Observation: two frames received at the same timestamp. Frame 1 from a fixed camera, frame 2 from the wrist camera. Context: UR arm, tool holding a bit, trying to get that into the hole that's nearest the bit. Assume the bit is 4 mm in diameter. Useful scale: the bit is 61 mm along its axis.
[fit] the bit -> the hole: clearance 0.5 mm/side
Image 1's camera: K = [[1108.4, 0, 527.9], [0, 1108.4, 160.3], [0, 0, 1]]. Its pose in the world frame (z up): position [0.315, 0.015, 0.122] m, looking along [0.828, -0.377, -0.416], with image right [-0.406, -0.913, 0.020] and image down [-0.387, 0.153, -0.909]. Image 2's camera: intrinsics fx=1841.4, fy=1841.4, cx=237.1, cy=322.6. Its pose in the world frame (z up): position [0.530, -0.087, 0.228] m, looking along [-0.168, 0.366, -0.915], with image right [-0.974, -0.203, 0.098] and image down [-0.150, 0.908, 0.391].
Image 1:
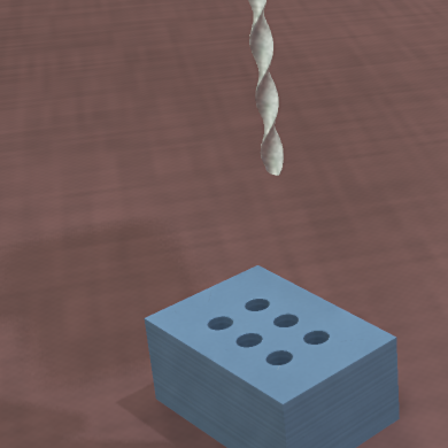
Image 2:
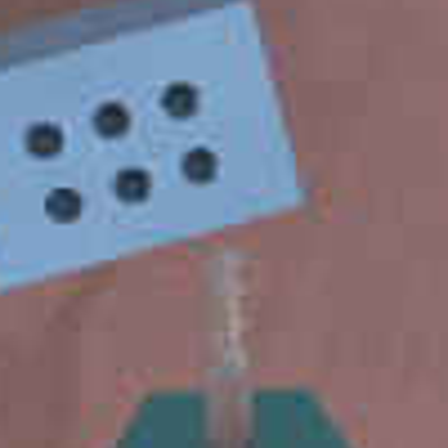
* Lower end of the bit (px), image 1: [273, 171]
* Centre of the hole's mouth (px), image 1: [279, 357]
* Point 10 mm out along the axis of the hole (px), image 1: [275, 313]
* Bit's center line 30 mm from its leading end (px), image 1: [257, 7]
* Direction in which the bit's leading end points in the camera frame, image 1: [0.01, 0.94, 0.34]
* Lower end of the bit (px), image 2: [224, 257]
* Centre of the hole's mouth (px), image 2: [199, 166]
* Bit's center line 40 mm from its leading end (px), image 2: [228, 405]
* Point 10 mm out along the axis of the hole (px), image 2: [205, 191]
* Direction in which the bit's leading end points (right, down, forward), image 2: [-0.02, -0.37, 0.93]
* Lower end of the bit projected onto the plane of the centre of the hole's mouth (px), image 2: [197, 151]
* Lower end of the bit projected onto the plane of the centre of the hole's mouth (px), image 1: [289, 353]
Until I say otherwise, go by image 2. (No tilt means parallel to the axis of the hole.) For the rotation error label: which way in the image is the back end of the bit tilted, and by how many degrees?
Left, 4°
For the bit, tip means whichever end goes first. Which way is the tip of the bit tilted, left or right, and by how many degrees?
Right, 4 degrees
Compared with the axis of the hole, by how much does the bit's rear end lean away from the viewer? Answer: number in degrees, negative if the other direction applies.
-2
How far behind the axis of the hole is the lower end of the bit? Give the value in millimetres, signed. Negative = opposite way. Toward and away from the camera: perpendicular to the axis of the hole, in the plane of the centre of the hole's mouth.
-2.1
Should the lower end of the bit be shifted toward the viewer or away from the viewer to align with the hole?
Away
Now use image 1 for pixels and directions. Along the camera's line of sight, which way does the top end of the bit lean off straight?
Away from the camera
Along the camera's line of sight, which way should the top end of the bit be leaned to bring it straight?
Toward the camera
